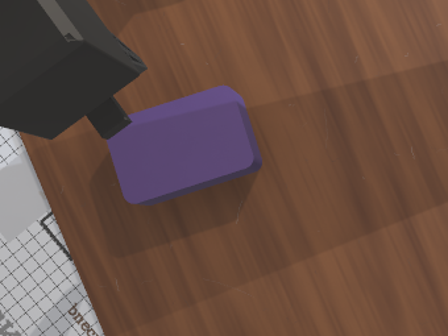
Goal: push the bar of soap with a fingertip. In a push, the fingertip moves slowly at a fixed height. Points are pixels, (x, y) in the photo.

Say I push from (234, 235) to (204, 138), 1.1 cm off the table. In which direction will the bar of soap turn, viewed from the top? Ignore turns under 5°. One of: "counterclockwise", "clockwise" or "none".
counterclockwise
